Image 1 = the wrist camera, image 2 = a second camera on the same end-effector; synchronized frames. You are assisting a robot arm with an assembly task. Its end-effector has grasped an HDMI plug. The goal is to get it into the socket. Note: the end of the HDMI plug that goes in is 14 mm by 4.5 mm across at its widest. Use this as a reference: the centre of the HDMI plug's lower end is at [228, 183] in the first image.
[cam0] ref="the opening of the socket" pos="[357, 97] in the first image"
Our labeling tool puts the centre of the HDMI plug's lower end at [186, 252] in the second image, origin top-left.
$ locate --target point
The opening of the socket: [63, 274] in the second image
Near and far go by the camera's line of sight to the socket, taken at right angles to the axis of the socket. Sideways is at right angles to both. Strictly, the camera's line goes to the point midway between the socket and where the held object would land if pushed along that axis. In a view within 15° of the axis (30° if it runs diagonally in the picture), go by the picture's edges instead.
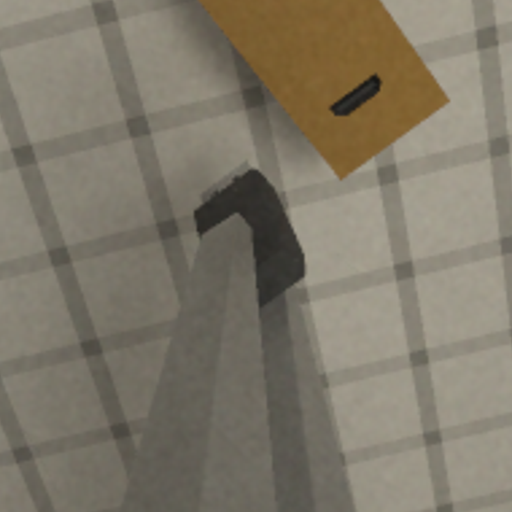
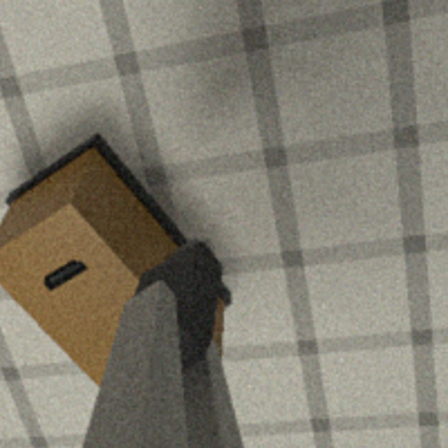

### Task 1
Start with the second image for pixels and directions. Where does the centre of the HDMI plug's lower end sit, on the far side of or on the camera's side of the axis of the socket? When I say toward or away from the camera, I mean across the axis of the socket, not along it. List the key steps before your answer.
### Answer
The second image: tip at [186, 252], socket at [63, 274]
The first image: tip at [228, 183], socket at [357, 97]
Let g be the gap along the axis, d the offset away from the second image's camera, and s the offset to the right in the second image
s ≈ 29.0 mm
In the second image it looks -15.1 mm out along the axis: 0.61 g + 0.79 d - 0.09 s = -15.1
In the first image it looks -5.4 mm out along the axis: 0.39 g - 0.51 d - 0.77 s = -5.4
Solving: g = 11.3 mm, d = -24.5 mm
=> Camera's side

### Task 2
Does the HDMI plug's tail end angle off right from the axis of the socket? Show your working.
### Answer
Tip at [186, 252]
10 mm back along its center line: [181, 274]
If it were straight, that would be at [183, 276]
The difference has a component of 2.8 px left
At about 4.35 px/mm, that's 2.8 / 4.35 = 0.6 mm
Its tail end leans asin(0.6 / 10) = 3° that way, so its tip points right
=> No

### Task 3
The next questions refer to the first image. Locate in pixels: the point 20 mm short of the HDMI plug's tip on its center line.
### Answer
[242, 225]

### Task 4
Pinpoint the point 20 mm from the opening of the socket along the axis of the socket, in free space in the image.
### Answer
[381, 122]

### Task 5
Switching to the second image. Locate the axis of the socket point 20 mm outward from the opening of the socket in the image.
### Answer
[46, 320]

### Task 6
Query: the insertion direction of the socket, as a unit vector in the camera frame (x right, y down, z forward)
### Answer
[0.16, -0.49, 0.85]

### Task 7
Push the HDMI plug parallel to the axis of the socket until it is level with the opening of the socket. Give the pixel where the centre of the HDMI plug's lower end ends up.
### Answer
[189, 228]

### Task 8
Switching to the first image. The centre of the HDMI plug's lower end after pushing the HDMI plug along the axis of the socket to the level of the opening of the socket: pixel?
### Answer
[223, 166]
